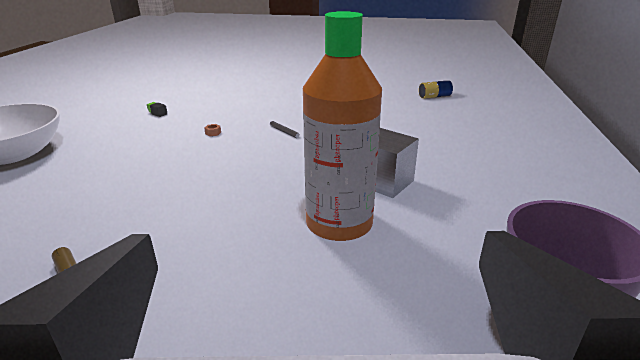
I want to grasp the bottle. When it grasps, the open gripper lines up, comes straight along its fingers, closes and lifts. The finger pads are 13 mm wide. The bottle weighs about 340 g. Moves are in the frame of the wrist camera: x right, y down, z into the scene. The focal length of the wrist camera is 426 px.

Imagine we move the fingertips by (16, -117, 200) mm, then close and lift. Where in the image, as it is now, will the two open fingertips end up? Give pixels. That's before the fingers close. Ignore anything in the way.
(277, 53) and (403, 52)

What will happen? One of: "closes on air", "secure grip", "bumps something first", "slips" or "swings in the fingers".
slips

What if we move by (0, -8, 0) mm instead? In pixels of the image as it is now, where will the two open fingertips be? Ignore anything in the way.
(154, 222) and (482, 219)

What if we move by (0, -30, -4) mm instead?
(149, 147) and (487, 144)

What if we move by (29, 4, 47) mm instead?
(271, 242) and (509, 240)

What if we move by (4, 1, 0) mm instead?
(168, 255) and (495, 251)
